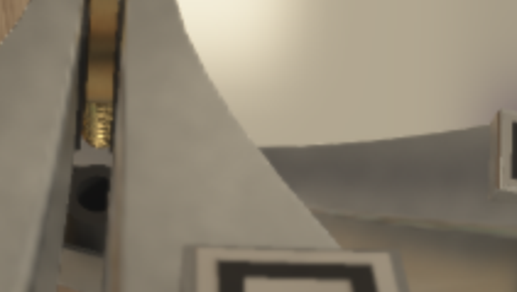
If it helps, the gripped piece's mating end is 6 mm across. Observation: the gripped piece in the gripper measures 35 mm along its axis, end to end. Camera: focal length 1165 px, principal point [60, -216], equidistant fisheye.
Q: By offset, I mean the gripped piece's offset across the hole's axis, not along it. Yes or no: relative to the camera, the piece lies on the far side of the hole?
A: Yes
